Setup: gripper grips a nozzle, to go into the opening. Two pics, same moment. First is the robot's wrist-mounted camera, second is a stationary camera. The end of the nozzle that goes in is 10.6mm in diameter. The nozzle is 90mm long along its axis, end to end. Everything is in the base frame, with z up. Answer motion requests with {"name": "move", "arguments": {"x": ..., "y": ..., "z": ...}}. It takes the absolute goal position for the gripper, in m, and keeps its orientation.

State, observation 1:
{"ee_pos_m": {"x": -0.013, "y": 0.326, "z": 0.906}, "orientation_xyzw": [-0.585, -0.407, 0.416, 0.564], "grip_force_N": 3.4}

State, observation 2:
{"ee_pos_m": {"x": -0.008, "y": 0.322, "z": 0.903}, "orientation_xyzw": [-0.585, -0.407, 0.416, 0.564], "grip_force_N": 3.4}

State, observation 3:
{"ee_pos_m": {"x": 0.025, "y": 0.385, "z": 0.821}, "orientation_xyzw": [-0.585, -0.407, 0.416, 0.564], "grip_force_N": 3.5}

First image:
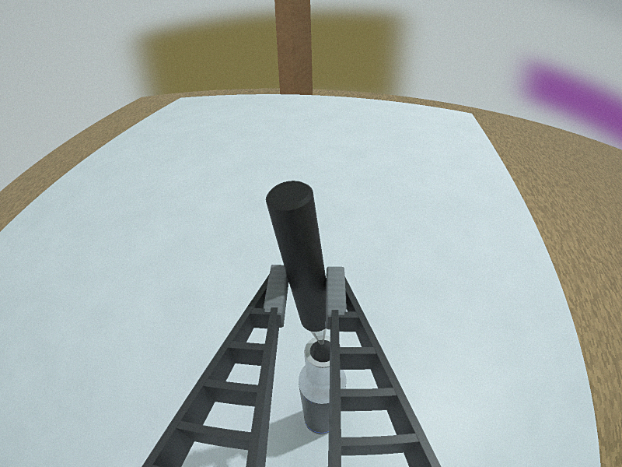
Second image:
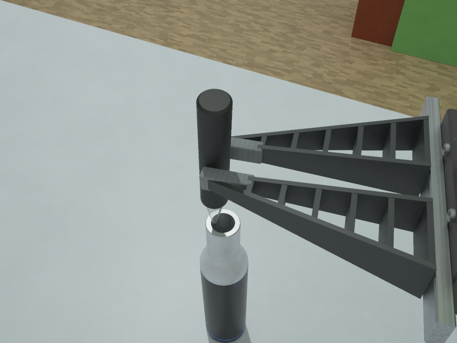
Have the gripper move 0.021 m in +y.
{"name": "move", "arguments": {"x": 0.025, "y": 0.406, "z": 0.821}}
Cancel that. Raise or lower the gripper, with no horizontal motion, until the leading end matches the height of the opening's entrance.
{"name": "move", "arguments": {"x": 0.025, "y": 0.385, "z": 0.821}}
